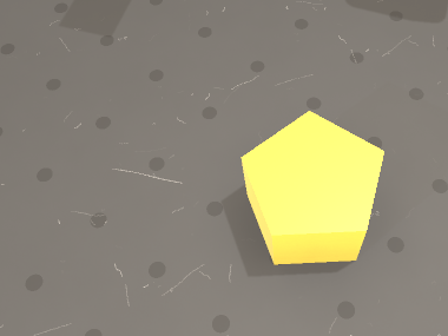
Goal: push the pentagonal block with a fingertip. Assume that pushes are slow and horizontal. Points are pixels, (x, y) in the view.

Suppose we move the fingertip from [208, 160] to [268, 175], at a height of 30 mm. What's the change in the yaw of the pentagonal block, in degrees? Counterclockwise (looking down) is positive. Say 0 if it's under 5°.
0
